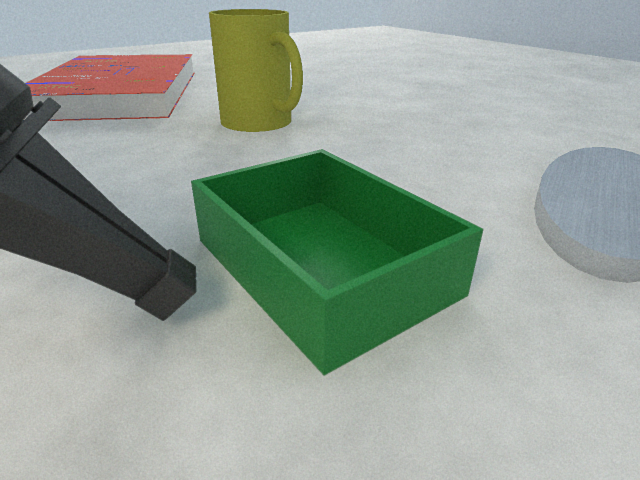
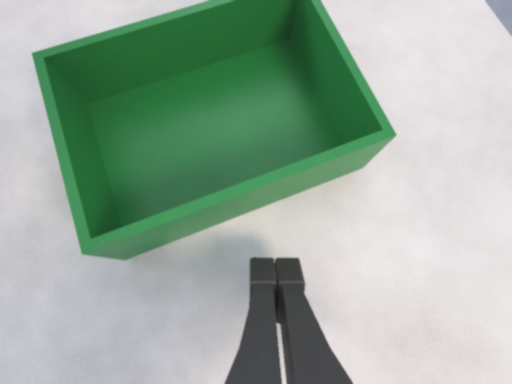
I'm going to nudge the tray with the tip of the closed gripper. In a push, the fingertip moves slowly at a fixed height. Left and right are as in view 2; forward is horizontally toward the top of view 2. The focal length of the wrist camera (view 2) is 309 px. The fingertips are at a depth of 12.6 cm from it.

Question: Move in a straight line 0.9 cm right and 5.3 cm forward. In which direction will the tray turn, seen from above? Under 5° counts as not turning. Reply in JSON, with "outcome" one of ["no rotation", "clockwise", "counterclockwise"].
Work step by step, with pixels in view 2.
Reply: The push goes from [273, 277] to [290, 156].
In view 2, it goes mostly up.
The center of mass is at [215, 122].
The push's line passes right of the center of mass.
Pushing up, right of the center of mass, turns it counterclockwise.
Answer: {"outcome": "counterclockwise"}

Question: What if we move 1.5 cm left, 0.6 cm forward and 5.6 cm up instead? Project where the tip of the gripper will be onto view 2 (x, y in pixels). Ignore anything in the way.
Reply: [228, 249]

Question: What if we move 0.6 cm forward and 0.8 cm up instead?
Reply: [275, 262]

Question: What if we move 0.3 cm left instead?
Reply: [265, 278]

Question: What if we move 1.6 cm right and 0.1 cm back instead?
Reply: [313, 280]

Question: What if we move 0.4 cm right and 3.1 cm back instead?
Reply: [284, 362]
